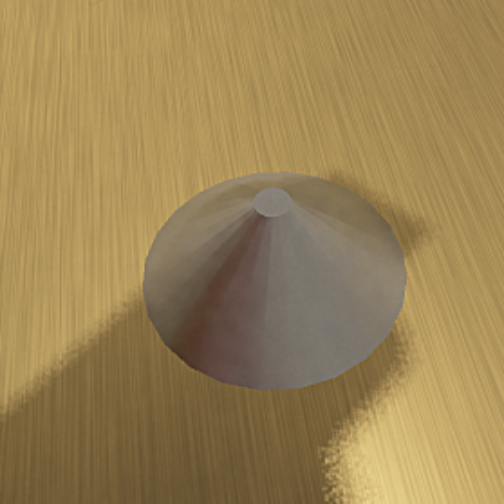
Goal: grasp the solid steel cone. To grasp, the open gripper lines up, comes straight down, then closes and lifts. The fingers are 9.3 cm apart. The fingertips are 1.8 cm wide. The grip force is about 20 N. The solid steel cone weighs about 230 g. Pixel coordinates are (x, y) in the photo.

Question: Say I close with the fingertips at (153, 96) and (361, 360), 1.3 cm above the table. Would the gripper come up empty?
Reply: Yes
